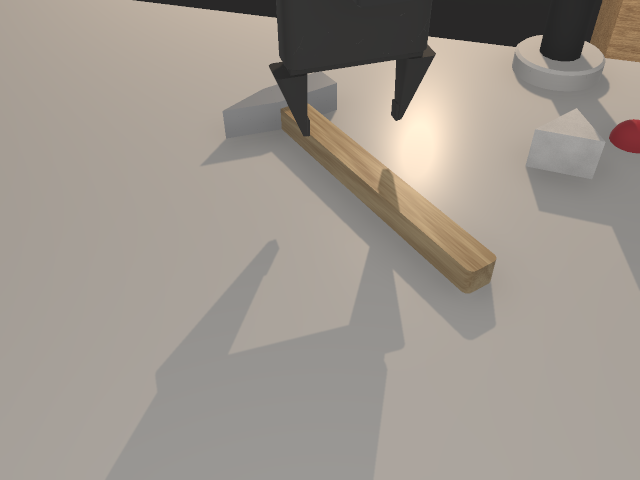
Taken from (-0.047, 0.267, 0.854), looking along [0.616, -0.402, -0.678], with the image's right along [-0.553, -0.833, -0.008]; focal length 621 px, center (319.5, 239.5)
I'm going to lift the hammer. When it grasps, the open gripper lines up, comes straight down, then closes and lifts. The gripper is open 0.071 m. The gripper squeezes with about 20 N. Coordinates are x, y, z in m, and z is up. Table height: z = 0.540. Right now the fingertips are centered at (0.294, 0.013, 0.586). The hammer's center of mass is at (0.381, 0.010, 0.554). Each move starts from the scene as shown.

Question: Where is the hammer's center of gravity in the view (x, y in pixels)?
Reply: (298, 112)

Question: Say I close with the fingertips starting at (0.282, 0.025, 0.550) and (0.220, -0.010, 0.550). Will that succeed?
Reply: No.

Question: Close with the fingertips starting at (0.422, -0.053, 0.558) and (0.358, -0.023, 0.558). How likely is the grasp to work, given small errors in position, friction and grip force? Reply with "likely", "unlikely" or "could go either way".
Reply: unlikely
